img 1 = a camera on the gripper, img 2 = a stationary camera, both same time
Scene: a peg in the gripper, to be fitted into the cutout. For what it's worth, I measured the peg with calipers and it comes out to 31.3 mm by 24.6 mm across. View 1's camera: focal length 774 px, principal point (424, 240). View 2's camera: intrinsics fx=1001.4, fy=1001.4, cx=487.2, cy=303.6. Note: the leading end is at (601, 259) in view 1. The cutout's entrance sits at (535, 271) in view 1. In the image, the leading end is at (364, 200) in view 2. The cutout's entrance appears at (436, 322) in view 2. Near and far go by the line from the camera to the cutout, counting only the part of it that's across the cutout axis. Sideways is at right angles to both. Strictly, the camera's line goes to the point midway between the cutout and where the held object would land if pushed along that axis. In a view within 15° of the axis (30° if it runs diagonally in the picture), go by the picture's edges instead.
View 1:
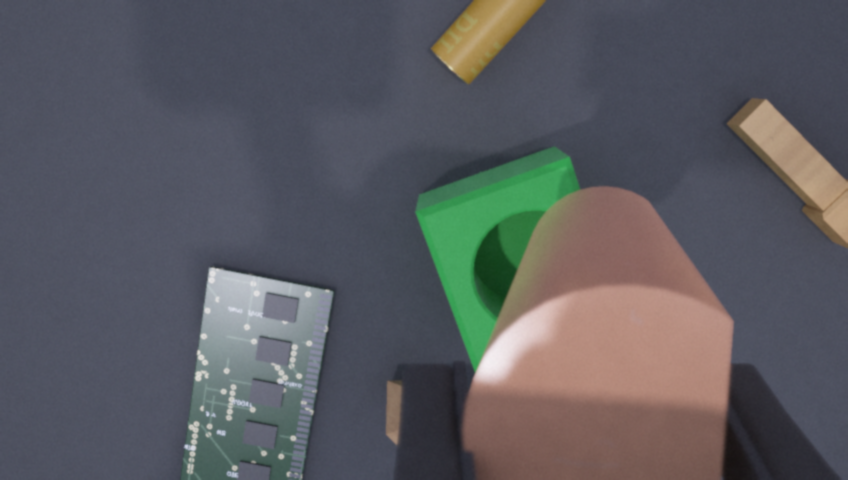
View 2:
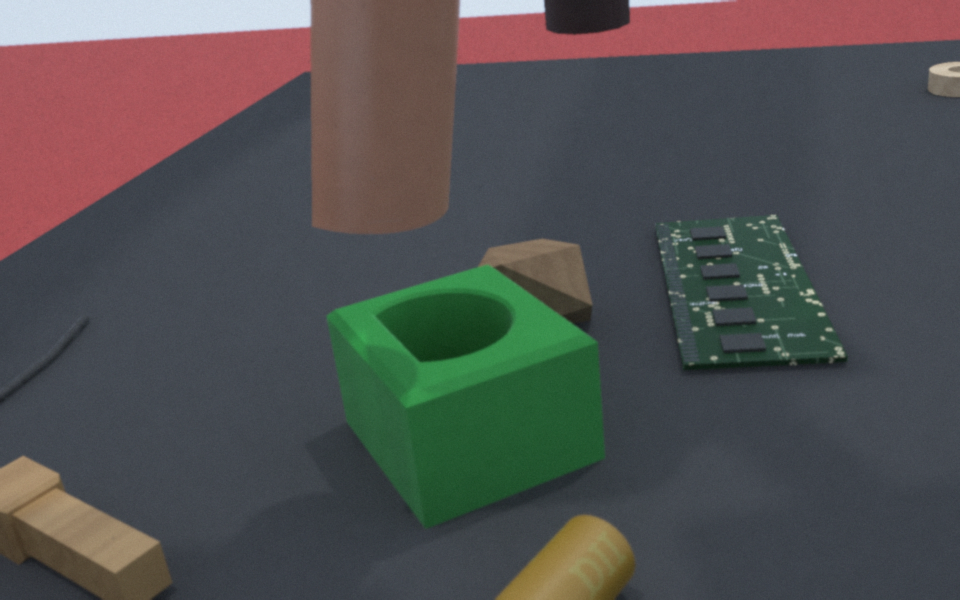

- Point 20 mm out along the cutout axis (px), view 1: (544, 293)
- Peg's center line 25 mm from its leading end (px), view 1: (605, 285)
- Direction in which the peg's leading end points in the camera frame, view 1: [0.20, -0.16, 0.97]
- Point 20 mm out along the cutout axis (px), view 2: (424, 234)
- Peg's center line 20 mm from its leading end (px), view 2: (366, 93)
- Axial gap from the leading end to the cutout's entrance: 33 mm
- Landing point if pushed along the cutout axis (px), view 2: (390, 355)
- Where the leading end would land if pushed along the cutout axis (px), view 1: (576, 228)
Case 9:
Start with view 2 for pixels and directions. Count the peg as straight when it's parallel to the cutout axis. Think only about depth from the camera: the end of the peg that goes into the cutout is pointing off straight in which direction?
Away from the camera
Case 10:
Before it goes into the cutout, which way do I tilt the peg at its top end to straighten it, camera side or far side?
Far side
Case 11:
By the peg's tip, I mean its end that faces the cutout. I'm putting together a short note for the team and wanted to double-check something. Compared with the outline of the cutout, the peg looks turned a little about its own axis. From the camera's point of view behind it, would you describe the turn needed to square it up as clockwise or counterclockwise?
Counterclockwise
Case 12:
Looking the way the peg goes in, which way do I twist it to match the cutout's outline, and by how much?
Counterclockwise, 20°
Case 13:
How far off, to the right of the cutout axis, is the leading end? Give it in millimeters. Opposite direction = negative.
-10
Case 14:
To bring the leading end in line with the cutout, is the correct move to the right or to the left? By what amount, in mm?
10 mm right
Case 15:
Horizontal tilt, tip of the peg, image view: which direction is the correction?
Right
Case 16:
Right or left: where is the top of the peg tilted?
right
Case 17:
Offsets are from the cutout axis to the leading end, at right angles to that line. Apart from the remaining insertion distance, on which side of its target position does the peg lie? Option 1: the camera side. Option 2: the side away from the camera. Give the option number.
1
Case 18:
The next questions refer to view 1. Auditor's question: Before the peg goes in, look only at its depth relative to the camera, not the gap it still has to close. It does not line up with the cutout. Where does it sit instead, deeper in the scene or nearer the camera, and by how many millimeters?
Nearer the camera, 4 mm
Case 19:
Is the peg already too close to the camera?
Yes
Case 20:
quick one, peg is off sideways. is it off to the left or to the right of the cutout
to the right
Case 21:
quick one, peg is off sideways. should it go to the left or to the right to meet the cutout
to the left
